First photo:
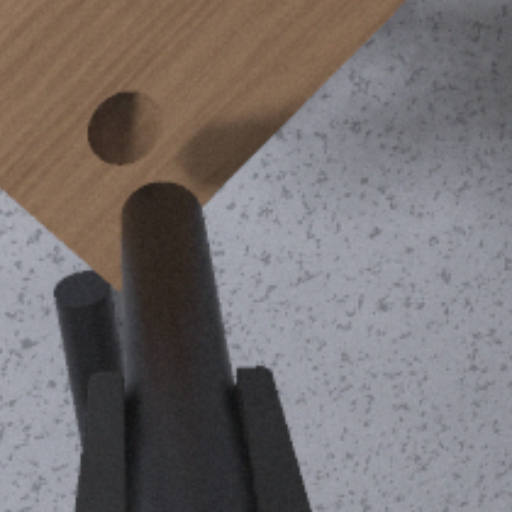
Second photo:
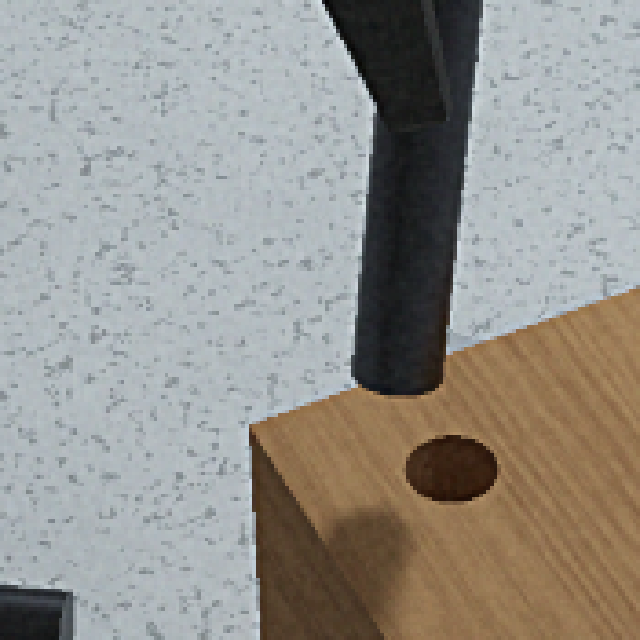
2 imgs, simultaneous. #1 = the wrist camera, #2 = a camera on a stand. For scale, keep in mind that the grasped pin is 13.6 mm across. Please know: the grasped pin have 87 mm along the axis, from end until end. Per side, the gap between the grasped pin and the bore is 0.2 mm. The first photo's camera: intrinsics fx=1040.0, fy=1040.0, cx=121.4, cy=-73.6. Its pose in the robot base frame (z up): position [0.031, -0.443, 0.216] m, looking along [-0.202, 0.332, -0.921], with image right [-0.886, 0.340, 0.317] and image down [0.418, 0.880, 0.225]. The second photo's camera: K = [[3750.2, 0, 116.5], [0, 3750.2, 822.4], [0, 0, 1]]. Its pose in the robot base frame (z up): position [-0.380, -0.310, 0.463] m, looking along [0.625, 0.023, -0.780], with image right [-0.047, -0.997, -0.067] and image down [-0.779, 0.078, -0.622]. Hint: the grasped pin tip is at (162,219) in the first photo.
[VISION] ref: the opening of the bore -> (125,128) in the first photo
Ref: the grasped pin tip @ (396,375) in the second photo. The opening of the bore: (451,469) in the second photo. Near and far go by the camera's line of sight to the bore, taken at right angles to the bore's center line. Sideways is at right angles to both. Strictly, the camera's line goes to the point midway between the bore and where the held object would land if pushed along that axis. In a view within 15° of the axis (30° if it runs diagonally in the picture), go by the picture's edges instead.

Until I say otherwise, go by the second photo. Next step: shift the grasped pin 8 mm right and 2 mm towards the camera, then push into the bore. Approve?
Not yet. Swing the grasped pin's tail end 5 degrees left and 17 degrees towards the camera, pivoting on its tip. Then make that move, and push it straight in.
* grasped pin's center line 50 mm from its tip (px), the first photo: (184,436)
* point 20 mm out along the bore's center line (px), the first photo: (166,179)
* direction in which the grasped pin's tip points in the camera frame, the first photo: [-0.01, -0.22, 0.97]
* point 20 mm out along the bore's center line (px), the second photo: (452,373)
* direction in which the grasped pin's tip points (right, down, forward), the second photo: [-0.04, 0.82, 0.57]
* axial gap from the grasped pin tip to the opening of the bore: 18 mm
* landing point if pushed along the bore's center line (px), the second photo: (397,460)
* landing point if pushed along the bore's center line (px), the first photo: (126,171)
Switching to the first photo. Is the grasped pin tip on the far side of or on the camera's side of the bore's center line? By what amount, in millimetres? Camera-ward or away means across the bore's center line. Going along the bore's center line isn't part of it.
far side, 7 mm
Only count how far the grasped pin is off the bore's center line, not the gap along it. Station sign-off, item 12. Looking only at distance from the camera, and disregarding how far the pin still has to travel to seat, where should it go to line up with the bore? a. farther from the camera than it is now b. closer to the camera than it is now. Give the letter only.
b
